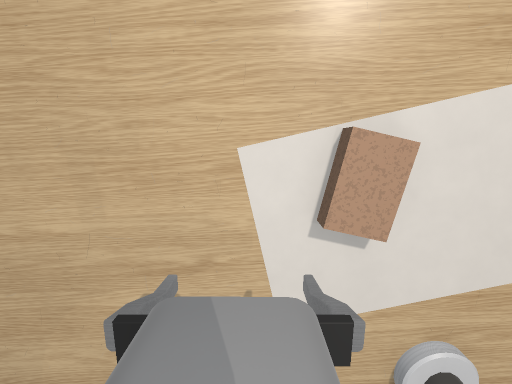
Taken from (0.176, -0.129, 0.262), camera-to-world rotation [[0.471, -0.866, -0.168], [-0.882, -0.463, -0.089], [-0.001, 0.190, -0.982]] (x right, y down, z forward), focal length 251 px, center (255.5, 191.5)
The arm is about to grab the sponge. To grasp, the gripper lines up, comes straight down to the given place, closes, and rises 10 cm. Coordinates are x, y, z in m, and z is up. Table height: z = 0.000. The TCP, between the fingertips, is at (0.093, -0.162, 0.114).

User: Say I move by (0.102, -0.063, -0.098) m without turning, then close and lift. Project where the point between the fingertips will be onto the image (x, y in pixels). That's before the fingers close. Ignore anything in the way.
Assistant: (351, 172)

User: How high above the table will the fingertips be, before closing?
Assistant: 0.017 m

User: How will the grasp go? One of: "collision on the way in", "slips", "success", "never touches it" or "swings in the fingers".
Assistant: collision on the way in

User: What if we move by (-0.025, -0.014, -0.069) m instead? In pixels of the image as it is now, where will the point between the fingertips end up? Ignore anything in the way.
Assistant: (246, 270)

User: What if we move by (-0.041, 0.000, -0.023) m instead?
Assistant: (217, 309)

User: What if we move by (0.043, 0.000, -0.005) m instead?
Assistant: (272, 223)

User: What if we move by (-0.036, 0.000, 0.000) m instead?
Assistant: (215, 326)
